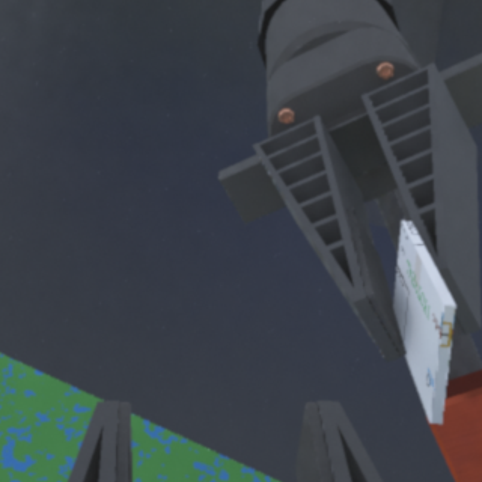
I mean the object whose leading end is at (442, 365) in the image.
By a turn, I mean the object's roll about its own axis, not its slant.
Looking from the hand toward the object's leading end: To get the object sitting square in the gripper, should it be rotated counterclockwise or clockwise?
clockwise
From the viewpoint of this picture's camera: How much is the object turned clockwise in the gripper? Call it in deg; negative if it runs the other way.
31
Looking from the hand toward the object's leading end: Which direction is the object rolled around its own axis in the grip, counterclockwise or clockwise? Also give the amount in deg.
counterclockwise, 31 degrees
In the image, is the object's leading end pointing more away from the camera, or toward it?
toward
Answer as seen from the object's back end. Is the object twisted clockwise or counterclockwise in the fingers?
counterclockwise
